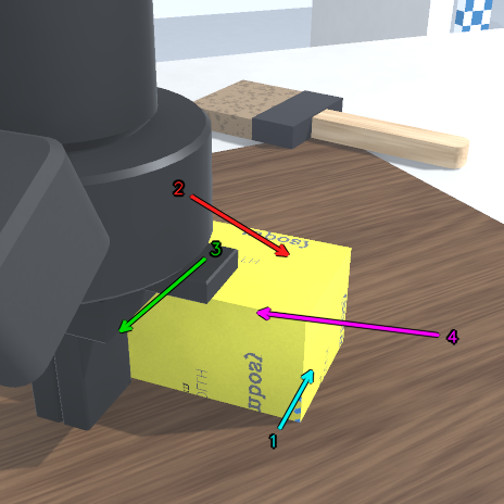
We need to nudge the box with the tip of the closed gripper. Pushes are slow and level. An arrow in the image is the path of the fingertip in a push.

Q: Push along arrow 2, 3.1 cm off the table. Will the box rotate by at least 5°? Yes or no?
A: Yes
